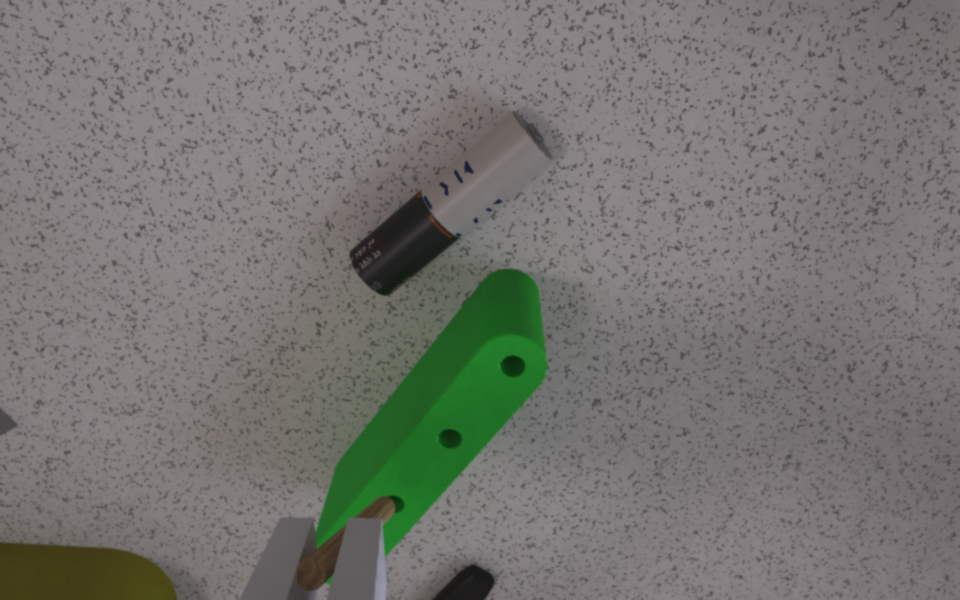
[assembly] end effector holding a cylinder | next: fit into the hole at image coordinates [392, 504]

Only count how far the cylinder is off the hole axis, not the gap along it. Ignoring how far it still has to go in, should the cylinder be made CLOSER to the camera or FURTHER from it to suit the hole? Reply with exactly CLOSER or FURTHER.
FURTHER
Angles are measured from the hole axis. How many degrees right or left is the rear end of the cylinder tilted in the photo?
11.9° left.
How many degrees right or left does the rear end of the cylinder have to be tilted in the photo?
11.9° right.
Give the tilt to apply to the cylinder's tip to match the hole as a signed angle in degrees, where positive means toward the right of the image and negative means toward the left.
-11.9°
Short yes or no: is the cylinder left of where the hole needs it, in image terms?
Yes
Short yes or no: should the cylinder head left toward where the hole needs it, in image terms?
No
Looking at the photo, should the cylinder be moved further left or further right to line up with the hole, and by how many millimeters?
Further right, 2 mm
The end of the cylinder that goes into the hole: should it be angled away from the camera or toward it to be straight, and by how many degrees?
Toward the camera, 26.3°
